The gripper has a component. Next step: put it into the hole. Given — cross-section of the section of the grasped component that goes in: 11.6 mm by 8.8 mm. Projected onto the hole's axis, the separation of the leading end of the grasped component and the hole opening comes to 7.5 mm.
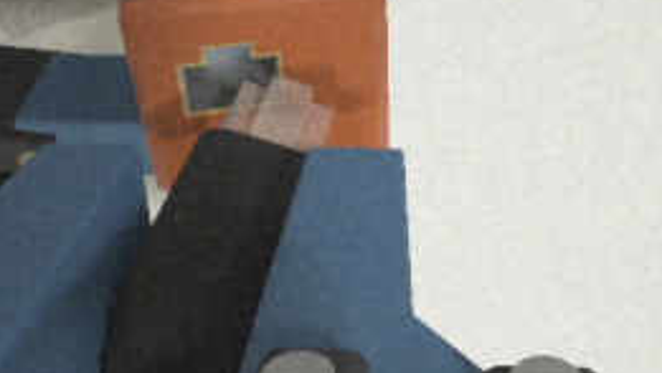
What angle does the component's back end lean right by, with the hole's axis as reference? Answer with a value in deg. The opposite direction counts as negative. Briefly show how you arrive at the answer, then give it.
Tip at (283, 116)
30 mm back along its center line: (221, 273)
If it were straight, that would be at (323, 296)
The difference has a component of 95.9 px left
At about 10.36 px/mm, that's 95.9 / 10.36 = 9.3 mm
Its back end leans asin(9.3 / 30) = 18° that way, so its tip points right
Answer: -18
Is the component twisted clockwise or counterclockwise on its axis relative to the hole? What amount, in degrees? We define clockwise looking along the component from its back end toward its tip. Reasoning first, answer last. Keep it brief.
Across its tip, its midline runs from (238, 101) to (328, 130)
Matched to the hole, that would run from (238, 114) to (329, 117)
So it's rolled about 18° clockwise
Answer: Clockwise, 18°
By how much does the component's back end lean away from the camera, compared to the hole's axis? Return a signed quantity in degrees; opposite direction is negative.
-9
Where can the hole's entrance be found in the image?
(232, 84)
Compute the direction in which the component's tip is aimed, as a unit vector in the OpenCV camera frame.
[0.05, -0.51, 0.86]
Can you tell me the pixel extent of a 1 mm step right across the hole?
7.9
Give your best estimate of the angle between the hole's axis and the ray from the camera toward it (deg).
36°
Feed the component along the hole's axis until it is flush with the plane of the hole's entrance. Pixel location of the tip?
(276, 81)
